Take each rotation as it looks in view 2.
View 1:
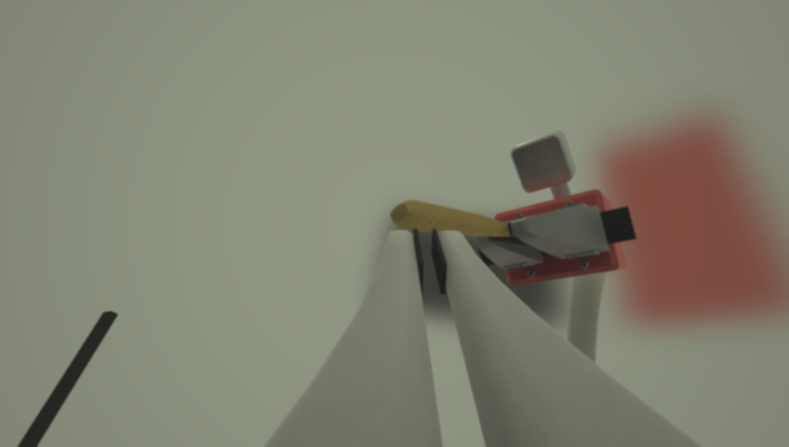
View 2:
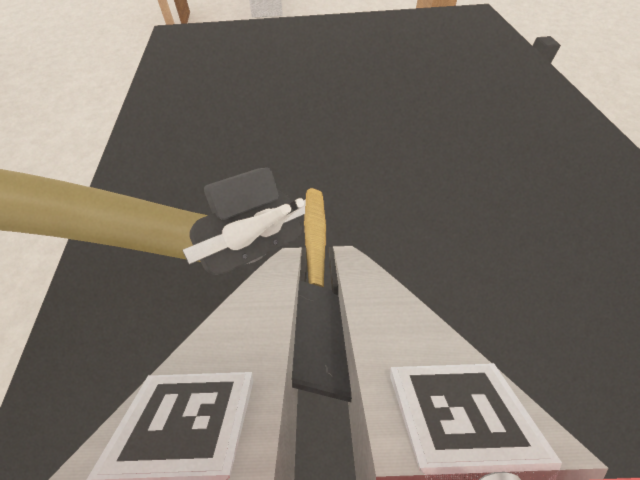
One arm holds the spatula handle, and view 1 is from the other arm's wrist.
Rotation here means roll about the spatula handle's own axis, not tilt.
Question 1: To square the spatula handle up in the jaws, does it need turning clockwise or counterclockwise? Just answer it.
Counterclockwise
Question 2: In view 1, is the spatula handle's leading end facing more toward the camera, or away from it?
Toward
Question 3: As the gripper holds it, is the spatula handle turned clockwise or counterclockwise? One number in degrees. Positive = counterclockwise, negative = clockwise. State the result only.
-21.4
